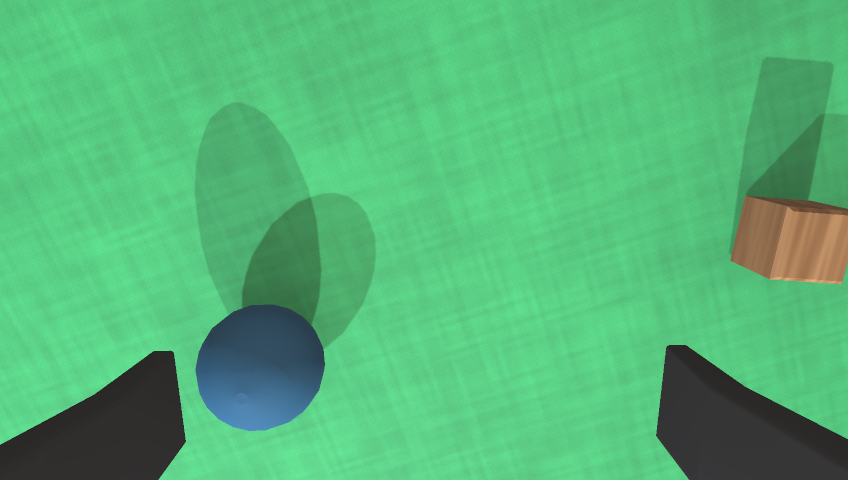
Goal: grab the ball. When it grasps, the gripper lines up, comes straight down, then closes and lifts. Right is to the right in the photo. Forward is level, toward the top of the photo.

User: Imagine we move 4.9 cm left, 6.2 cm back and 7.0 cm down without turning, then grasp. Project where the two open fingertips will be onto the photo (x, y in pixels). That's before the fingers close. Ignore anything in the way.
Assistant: (149, 447) and (420, 444)

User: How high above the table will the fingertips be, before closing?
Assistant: 3.9 cm

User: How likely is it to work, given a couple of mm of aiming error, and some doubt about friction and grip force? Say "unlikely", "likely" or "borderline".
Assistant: unlikely

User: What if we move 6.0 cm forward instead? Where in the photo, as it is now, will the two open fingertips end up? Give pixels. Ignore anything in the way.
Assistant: (141, 92) and (698, 88)

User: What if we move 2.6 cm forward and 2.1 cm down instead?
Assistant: (207, 251) and (632, 247)

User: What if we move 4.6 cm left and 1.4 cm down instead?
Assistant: (10, 365) and (437, 360)
